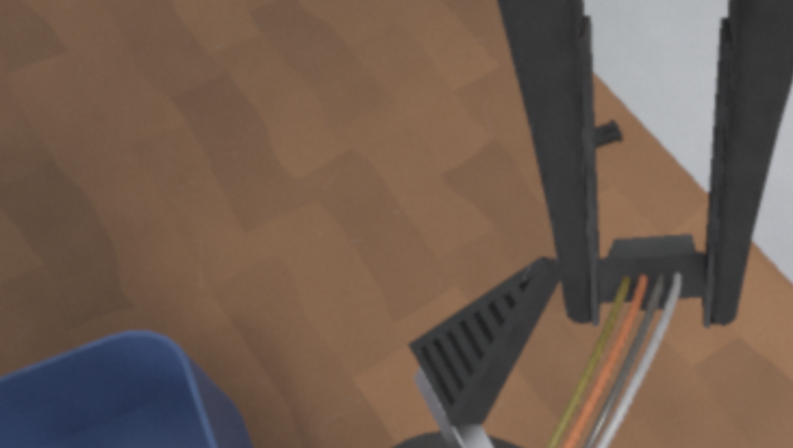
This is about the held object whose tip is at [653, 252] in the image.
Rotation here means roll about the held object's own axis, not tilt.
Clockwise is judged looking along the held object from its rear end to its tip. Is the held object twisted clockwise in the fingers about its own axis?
no

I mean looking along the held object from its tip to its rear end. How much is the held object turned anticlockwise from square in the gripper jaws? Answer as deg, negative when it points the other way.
-5

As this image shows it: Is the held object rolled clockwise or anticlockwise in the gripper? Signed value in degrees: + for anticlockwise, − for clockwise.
5
